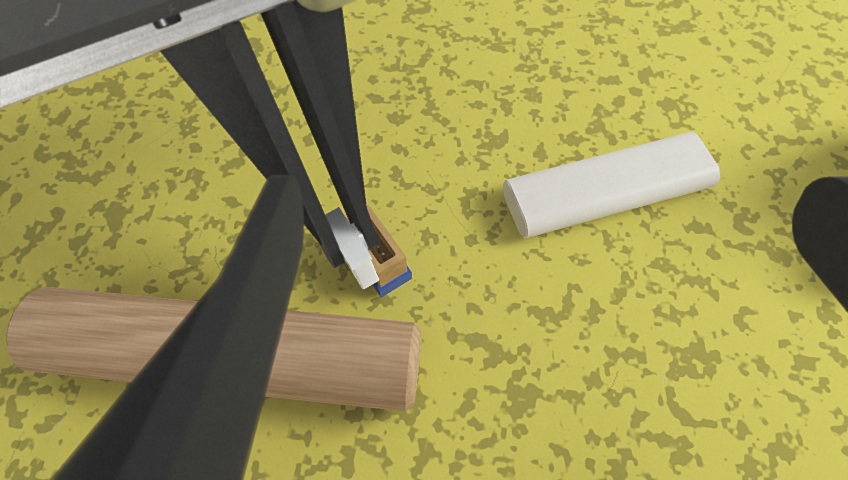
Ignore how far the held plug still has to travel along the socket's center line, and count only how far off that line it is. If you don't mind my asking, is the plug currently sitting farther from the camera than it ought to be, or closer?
closer

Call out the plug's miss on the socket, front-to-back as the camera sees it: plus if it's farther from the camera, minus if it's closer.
-11.9 mm

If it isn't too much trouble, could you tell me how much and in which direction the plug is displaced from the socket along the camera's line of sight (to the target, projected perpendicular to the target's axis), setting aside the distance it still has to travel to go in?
11.9 mm toward the camera

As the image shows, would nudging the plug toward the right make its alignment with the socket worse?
No

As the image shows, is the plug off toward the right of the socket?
No

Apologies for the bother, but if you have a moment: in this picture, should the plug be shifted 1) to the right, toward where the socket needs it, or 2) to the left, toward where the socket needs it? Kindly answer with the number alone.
1

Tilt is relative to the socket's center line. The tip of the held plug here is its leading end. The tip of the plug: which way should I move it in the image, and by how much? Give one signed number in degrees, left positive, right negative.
5.3°

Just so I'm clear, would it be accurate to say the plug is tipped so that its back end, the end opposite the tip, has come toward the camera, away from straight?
No

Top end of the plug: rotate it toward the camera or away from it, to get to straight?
Toward

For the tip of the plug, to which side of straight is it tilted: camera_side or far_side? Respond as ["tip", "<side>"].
["tip", "camera_side"]

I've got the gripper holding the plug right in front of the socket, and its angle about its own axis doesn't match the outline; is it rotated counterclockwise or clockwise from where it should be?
It's rotated 2.5° clockwise from where it should be.
